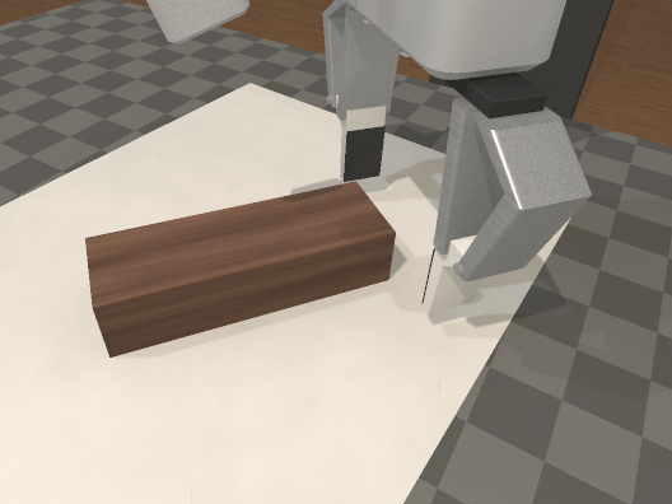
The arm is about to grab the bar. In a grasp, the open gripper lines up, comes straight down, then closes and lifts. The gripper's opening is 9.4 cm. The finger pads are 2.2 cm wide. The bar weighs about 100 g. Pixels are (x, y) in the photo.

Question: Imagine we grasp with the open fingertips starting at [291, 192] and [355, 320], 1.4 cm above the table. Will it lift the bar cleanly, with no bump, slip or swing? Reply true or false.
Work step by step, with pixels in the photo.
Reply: Way in: clear.
The fingers overlap it by 1.6 cm from their tips.
Width at the pads: 4.2 cm
Once gripped, the pads press on it head-on.
Weight: about 100 g
Center of mass: [245, 260], 3.5 cm horizontally from the middle of where it's gripped
The pads can hold that.
Answer: true
